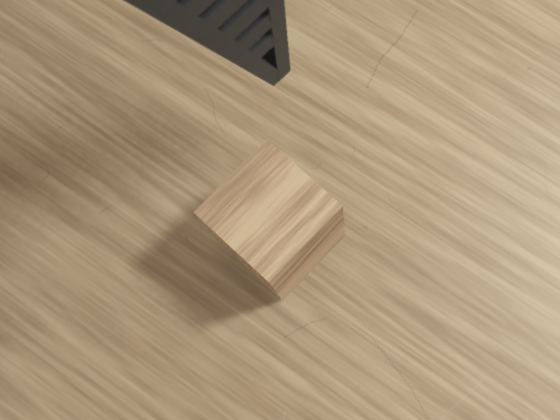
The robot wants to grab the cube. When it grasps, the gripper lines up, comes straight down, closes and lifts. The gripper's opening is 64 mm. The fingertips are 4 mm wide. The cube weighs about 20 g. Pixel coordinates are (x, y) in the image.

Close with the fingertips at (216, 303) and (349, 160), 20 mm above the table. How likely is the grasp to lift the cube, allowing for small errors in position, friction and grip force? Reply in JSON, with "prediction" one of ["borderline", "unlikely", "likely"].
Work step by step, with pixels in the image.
Way in: clear.
The fingers overlap it by 13 mm from their tips.
Width at the pads: 32 mm
Once gripped, the pads press on it head-on.
Weight: about 20 g
Center of mass: (275, 224), 5 mm horizontally from the middle of where it's gripped
The pads can hold that.
Answer: {"prediction": "likely"}
